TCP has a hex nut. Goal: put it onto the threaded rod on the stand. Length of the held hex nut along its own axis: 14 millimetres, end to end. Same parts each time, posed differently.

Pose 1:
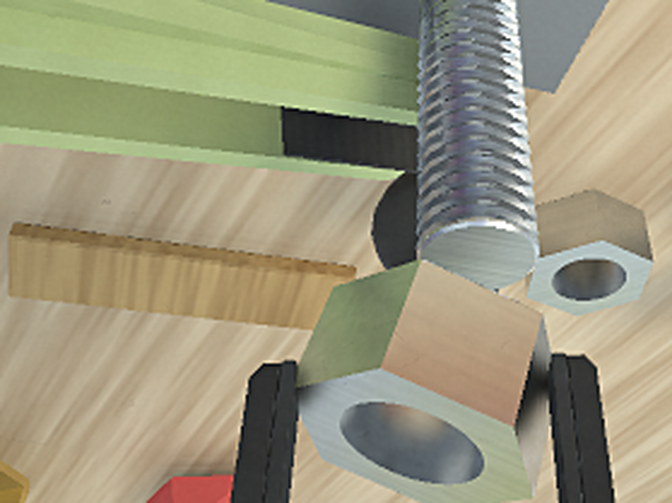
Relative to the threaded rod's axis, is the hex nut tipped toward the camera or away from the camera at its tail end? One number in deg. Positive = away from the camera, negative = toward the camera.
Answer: -2
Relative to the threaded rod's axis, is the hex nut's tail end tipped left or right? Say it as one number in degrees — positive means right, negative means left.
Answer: -17
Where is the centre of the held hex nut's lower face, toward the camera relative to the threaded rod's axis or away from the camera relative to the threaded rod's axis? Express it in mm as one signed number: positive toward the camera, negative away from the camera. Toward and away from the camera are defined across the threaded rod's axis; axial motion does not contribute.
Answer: -2
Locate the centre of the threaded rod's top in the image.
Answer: [478, 260]

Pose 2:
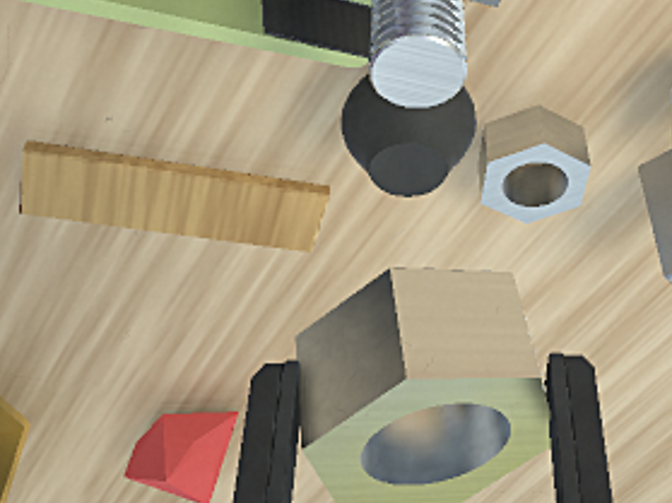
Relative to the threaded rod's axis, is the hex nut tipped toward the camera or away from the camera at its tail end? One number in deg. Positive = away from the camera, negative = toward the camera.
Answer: 1
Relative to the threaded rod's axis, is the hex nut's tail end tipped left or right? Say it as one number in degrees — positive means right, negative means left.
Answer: 8
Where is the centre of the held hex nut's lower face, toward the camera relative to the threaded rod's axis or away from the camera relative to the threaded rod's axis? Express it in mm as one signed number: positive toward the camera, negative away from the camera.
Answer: 0
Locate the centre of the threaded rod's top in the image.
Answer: [418, 74]
